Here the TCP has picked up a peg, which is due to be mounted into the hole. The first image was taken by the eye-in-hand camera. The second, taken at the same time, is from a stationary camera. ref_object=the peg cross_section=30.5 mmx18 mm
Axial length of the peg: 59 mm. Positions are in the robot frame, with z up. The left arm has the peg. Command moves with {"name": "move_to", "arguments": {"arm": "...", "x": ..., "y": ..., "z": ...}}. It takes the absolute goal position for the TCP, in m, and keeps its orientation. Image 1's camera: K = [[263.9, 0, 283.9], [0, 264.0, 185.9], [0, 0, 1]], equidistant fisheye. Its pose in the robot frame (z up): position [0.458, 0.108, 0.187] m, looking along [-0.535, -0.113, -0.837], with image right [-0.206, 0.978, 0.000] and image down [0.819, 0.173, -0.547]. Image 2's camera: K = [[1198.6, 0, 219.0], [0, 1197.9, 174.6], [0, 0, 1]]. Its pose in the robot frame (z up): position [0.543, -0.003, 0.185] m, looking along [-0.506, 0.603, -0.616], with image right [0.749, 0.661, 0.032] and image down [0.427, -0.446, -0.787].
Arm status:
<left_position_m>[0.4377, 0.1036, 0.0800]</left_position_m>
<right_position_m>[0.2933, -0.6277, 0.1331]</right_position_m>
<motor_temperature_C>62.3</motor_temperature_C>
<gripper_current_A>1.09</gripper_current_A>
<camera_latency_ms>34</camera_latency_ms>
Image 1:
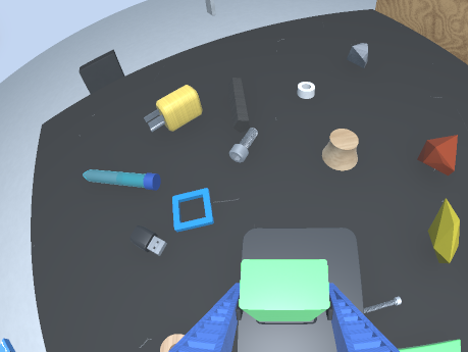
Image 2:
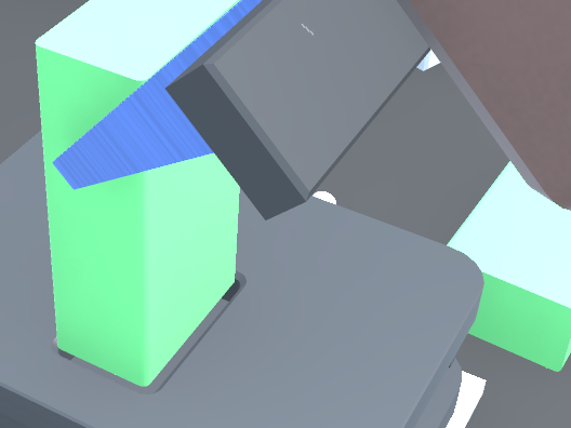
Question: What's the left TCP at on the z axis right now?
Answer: 0.0800 m

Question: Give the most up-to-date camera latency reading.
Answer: 34 ms
